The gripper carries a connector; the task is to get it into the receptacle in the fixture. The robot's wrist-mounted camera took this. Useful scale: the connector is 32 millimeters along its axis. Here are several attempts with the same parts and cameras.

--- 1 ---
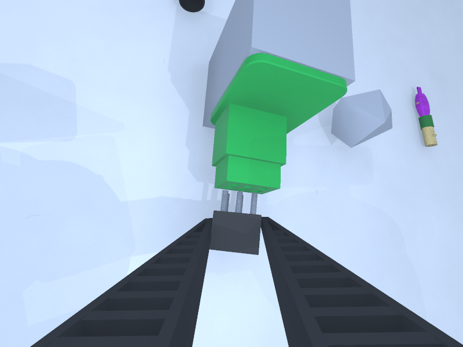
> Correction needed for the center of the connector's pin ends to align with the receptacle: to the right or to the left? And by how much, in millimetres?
right, 3 mm
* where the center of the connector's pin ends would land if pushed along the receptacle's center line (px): [240, 191]

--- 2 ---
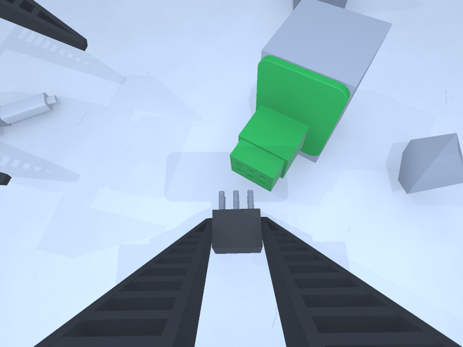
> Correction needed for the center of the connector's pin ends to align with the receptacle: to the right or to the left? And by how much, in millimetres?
right, 1 mm
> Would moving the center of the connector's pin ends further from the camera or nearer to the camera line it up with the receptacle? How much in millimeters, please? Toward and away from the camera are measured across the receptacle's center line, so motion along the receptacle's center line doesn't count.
further, 3 mm
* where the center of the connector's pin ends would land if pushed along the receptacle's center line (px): [250, 172]

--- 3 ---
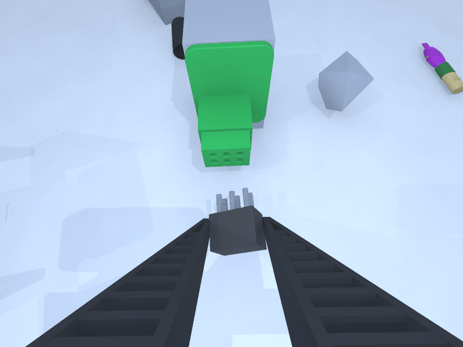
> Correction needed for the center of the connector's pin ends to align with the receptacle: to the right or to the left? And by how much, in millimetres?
left, 4 mm
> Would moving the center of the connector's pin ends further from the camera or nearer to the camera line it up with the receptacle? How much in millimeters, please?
further, 1 mm
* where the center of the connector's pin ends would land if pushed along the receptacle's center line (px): [232, 157]

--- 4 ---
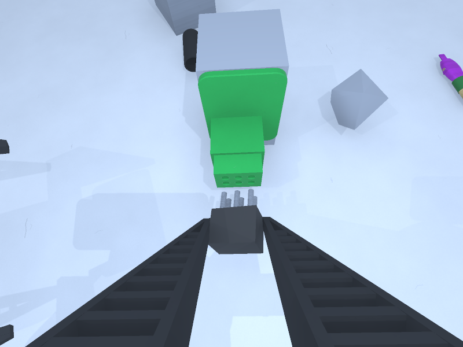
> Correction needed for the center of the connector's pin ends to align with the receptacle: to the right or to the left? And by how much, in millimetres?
0 mm
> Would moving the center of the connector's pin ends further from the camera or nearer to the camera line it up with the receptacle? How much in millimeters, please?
further, 6 mm
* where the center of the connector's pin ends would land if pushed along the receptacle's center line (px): [238, 176]

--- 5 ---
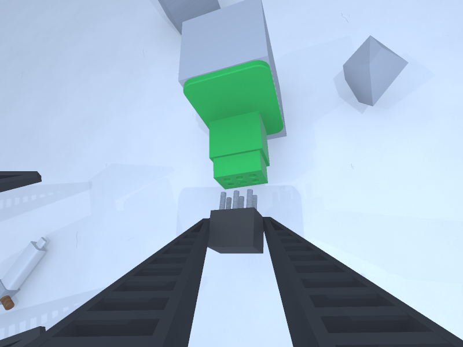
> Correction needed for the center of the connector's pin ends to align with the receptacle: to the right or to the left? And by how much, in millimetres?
right, 2 mm
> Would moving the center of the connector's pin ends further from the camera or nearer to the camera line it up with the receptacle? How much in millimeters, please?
further, 6 mm
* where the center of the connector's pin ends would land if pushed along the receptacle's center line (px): [238, 176]

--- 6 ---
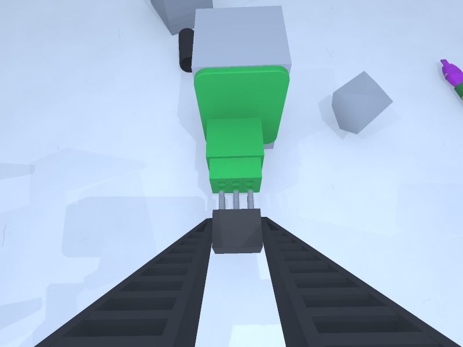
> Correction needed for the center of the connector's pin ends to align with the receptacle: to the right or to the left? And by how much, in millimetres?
0 mm
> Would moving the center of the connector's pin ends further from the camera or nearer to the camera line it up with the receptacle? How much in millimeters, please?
0 mm
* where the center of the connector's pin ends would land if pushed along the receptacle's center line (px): [235, 186]

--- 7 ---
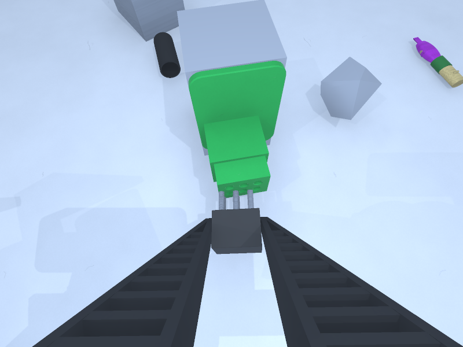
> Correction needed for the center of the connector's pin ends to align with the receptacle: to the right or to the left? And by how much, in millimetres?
right, 5 mm
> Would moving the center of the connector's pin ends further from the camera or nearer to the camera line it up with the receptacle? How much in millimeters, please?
nearer, 2 mm
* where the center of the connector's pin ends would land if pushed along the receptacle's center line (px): [235, 191]

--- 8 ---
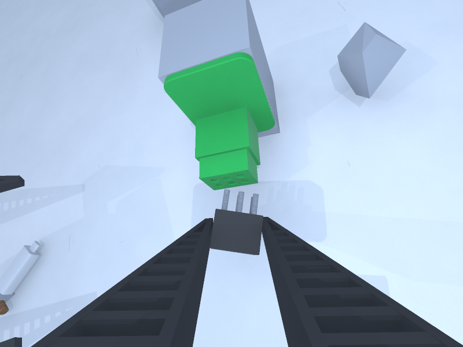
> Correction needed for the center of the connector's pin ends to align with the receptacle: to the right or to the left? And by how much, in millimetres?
left, 6 mm
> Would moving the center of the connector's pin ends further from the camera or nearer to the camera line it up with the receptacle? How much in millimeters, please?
further, 2 mm
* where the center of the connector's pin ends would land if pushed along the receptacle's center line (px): [240, 179]
